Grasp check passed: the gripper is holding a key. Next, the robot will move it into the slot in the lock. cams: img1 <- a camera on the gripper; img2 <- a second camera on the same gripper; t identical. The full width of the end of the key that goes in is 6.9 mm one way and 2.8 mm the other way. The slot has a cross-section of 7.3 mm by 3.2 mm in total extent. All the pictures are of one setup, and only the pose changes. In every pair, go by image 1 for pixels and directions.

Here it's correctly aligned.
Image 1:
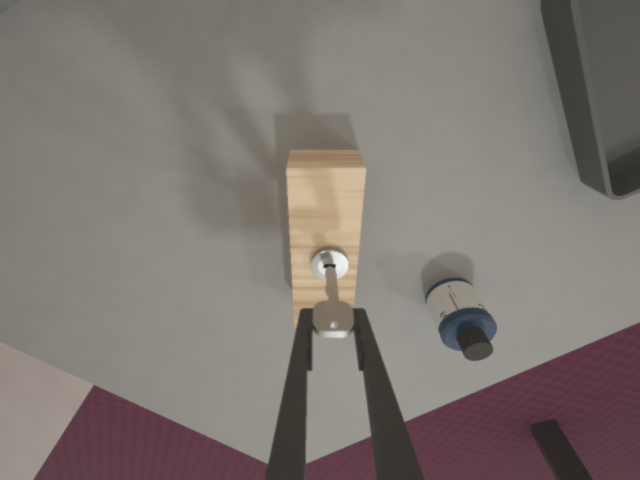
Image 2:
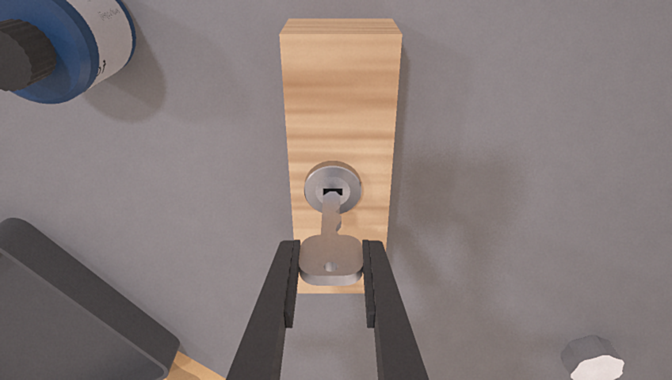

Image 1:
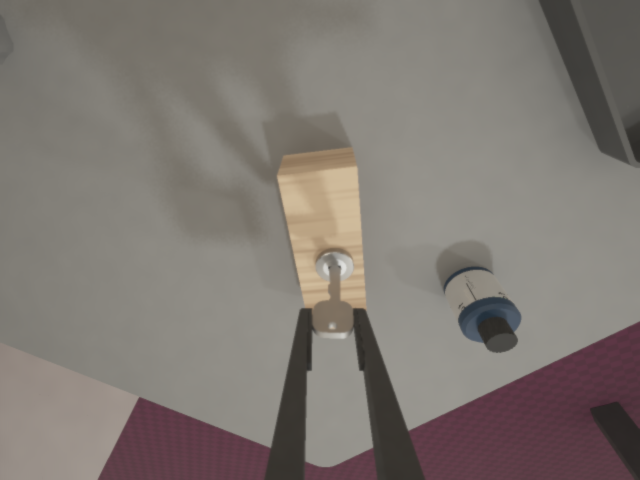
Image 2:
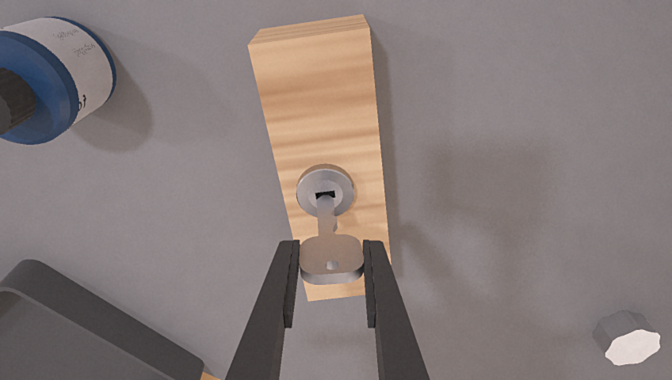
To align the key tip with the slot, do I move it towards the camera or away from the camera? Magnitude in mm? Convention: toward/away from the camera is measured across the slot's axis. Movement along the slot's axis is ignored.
1.2 mm away
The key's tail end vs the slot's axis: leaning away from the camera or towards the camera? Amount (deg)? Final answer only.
1.7° away
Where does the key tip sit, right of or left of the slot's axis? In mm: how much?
0.1 mm left
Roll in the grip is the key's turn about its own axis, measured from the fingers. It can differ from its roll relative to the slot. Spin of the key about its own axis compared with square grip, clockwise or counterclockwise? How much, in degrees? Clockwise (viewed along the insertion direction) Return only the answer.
1.9° counterclockwise
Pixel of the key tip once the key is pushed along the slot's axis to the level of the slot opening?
(334, 266)
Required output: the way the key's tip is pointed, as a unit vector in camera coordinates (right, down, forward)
[0.07, -0.56, 0.83]

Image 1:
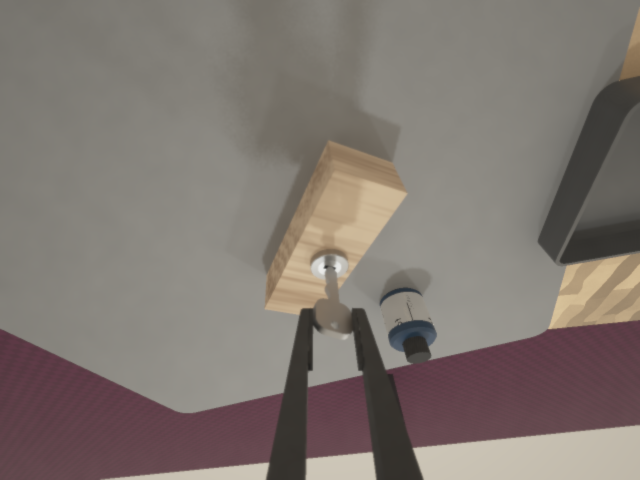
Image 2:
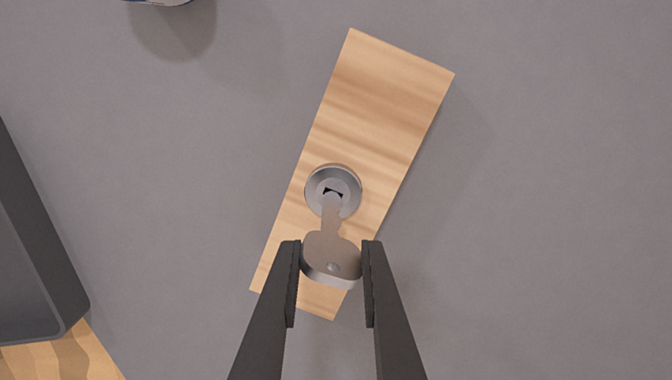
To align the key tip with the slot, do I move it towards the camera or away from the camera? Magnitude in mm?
0.1 mm away
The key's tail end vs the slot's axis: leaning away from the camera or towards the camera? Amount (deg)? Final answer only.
10.7° towards
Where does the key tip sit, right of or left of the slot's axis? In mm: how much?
0.0 mm
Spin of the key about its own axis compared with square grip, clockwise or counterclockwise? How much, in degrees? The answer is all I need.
22.1° clockwise
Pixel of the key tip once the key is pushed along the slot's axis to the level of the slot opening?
(329, 267)
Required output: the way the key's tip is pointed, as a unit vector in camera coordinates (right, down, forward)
[0.00, -0.52, 0.85]

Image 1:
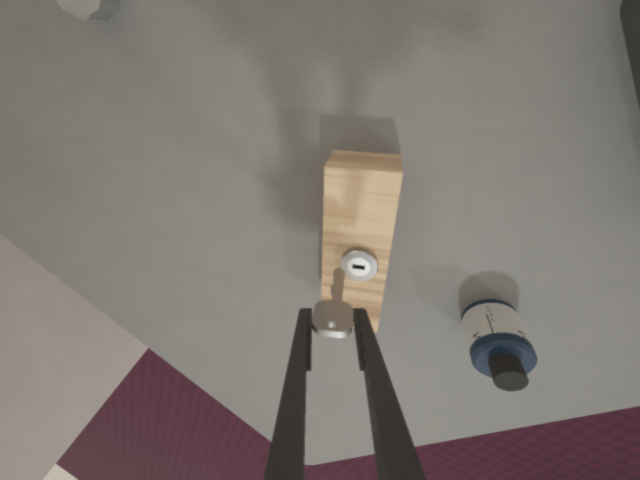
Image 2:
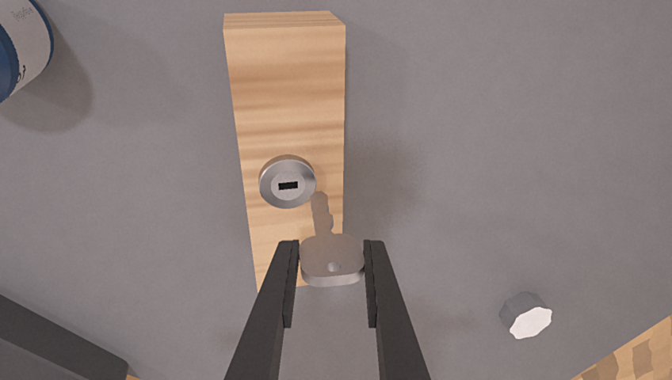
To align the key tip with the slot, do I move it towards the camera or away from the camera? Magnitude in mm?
0.3 mm away
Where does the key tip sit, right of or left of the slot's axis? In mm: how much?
10.6 mm left
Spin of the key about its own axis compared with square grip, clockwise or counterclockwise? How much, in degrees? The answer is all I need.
0.1° clockwise
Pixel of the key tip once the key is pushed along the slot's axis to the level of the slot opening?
(340, 262)
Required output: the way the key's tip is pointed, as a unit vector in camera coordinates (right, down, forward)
[0.14, -0.50, 0.85]

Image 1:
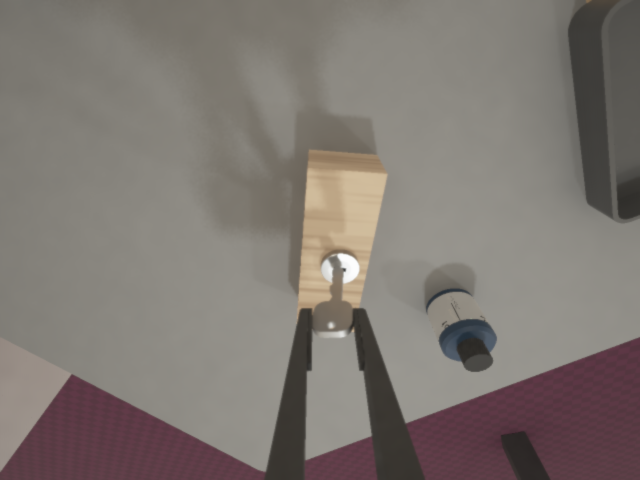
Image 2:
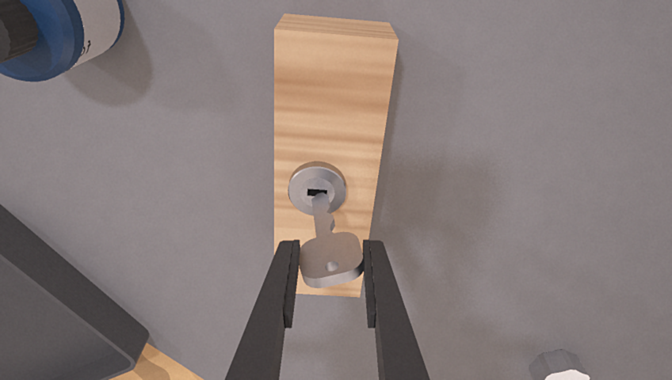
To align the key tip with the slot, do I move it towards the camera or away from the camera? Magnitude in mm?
1.4 mm away
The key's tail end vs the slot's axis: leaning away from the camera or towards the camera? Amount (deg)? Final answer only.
0.4° away
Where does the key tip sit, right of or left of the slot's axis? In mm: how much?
1.2 mm left
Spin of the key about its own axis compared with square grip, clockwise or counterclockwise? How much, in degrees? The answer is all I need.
10.9° counterclockwise
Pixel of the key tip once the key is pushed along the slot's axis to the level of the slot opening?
(337, 267)
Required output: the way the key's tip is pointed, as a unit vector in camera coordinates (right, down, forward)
[0.12, -0.53, 0.84]
